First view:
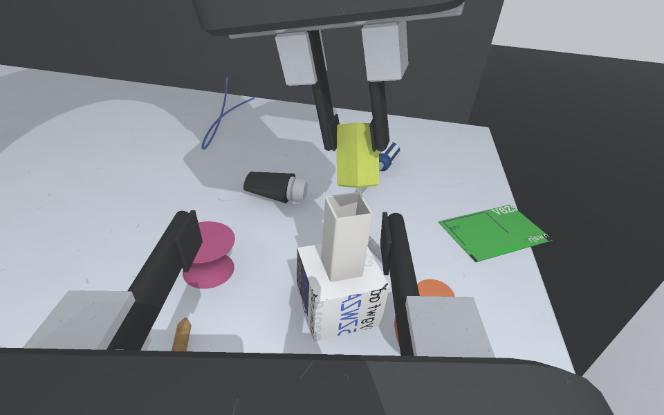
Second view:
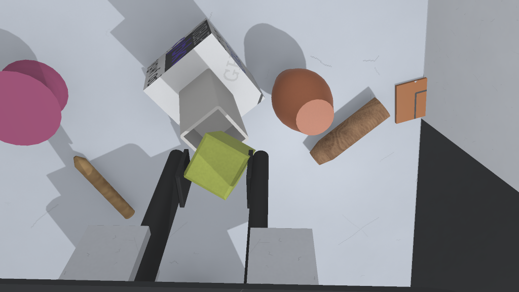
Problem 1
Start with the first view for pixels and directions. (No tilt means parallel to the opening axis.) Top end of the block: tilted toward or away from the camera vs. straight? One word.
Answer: away
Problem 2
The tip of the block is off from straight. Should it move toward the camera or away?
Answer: away
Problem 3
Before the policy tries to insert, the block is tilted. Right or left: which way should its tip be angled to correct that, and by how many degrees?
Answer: Left, 7.4 degrees
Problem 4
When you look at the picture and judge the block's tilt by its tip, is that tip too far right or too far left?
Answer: The tip is too far right.
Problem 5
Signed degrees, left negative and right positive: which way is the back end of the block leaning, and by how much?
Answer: -7.4°
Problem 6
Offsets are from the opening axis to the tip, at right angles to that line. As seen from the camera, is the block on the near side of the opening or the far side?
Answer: near
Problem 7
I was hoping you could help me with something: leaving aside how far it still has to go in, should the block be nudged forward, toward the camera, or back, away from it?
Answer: back
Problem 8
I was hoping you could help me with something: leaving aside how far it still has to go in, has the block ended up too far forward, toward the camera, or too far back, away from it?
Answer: forward
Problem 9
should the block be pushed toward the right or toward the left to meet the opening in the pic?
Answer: toward the left
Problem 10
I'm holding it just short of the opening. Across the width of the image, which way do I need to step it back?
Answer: To the left.
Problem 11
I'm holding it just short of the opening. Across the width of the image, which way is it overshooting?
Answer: To the right.
